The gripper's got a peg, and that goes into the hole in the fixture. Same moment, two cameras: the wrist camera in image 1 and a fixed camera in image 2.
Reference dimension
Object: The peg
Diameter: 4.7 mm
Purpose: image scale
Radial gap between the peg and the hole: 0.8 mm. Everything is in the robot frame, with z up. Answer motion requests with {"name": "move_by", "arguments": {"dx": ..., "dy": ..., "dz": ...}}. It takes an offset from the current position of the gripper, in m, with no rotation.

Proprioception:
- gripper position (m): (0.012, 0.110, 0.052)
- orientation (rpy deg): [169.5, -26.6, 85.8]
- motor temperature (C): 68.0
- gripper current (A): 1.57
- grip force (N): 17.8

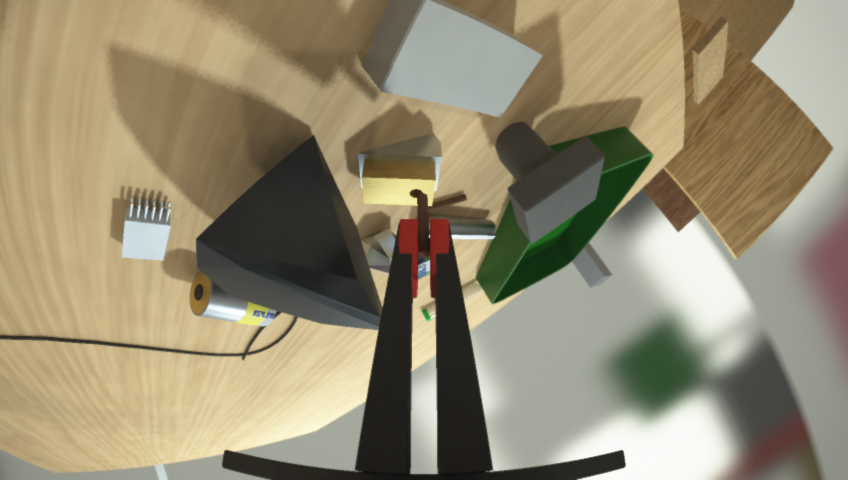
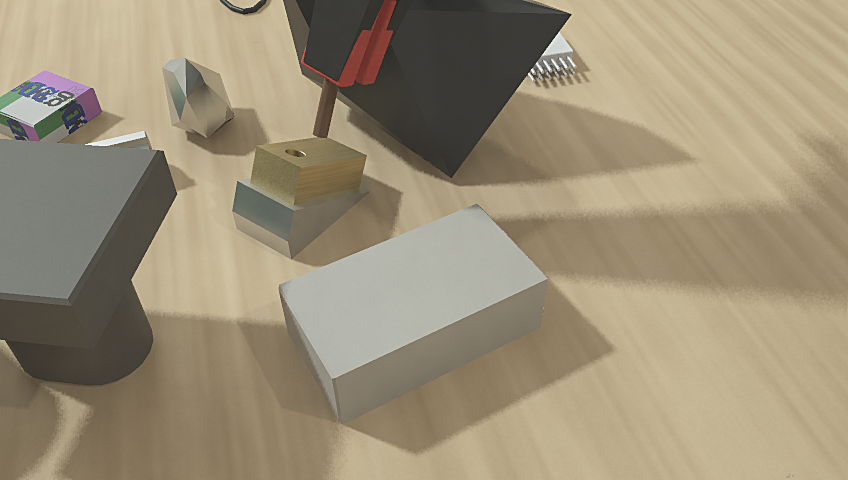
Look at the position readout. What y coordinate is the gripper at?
0.110

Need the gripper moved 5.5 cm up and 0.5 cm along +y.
{"name": "move_by", "arguments": {"dx": 0.000, "dy": 0.005, "dz": 0.055}}
